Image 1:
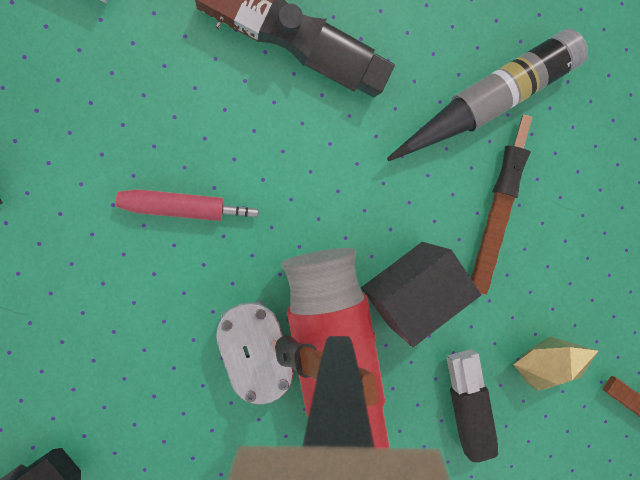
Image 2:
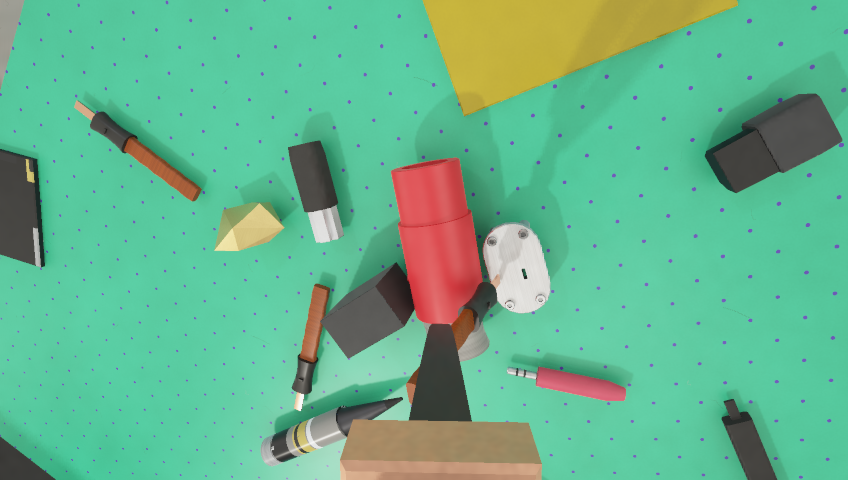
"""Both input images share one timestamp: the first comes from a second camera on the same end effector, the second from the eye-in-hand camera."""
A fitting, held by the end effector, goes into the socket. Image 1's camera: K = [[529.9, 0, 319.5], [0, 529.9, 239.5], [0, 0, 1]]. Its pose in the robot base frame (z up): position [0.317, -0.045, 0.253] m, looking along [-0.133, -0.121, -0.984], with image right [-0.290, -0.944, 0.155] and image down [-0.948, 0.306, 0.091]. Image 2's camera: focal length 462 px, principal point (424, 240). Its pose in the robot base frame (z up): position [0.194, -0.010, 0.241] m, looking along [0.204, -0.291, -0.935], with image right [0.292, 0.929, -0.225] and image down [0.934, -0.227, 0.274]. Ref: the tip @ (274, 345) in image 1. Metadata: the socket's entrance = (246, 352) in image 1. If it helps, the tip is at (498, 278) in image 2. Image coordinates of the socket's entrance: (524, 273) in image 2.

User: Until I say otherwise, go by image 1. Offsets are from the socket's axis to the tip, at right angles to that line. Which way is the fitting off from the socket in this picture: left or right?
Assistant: right

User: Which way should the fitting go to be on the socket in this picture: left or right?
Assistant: left
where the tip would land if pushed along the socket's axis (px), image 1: (273, 344)
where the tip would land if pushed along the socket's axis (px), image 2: (499, 277)
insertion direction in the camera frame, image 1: [-0.15, -0.09, 0.98]
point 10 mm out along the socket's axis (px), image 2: (523, 282)

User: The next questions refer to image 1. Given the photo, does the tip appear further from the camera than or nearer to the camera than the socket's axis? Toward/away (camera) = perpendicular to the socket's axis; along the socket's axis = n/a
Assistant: nearer
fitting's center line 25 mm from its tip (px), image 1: (297, 356)

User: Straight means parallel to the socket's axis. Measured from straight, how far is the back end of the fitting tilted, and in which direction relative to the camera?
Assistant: 5°, toward the camera
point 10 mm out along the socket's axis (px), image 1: (246, 360)

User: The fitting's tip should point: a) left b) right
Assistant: b

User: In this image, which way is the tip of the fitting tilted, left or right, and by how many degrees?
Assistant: Left, 15 degrees
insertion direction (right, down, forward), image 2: [0.23, -0.27, 0.93]
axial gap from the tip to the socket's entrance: 1.2 mm
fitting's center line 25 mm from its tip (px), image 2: (477, 307)

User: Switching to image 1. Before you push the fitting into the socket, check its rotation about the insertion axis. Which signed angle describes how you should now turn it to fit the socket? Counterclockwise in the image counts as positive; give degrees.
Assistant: +11°

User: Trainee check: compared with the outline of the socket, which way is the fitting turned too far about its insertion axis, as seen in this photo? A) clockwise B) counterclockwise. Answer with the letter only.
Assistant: A
